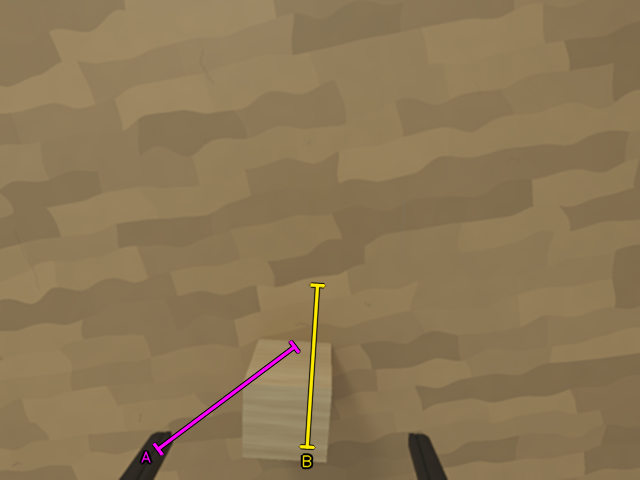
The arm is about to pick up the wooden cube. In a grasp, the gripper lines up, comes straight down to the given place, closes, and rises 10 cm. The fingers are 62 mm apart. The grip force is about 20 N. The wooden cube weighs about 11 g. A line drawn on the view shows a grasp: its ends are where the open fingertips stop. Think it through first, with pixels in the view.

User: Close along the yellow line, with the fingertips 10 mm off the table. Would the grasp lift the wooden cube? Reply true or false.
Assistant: Open fingertips: [307, 447] and [317, 285]
Way in: clear.
The fingers overlap it by 16 mm from their tips.
Width at the pads: 26 mm
Once gripped, the pads press on it head-on.
Weight: about 11 g
Center of mass: [289, 395], 7 mm horizontally from the middle of where it's gripped
The pads can hold that.
Answer: true
